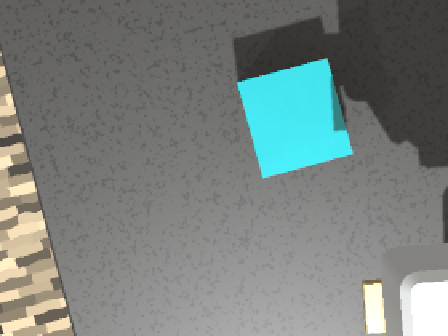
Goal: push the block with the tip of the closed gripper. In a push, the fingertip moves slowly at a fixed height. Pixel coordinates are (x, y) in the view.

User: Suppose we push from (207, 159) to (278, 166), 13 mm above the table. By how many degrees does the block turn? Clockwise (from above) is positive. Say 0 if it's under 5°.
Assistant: -37

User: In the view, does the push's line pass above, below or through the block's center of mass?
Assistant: Below it

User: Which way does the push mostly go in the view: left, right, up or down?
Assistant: right
